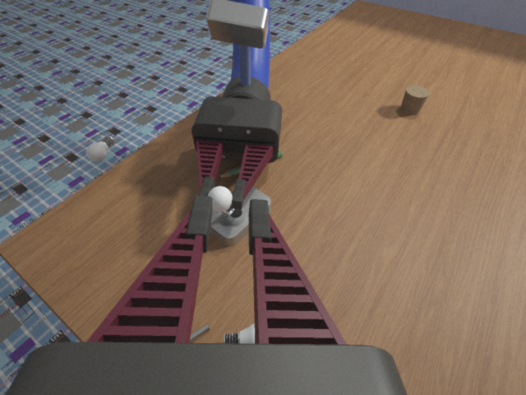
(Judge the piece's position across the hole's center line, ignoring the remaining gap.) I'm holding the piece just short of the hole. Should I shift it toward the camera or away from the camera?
I should shift it toward the camera.

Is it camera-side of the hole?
No.

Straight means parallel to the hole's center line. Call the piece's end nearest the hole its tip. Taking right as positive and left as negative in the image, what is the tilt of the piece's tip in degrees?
12°

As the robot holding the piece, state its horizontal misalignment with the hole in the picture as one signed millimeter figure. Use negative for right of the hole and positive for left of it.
+8.3 mm

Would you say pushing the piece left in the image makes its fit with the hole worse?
Yes

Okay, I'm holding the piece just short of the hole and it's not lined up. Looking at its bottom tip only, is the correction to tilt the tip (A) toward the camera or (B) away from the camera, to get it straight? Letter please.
A

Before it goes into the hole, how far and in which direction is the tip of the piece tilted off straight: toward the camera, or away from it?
12° away from the camera
